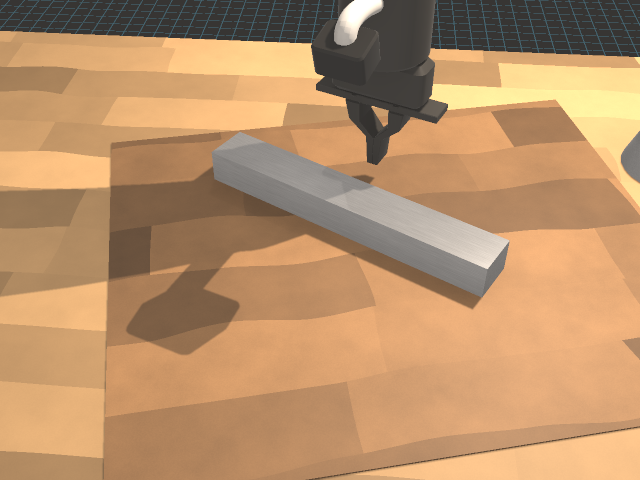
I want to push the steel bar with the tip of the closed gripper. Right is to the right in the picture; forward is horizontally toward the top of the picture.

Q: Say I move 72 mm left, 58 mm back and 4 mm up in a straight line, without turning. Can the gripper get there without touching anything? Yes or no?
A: No
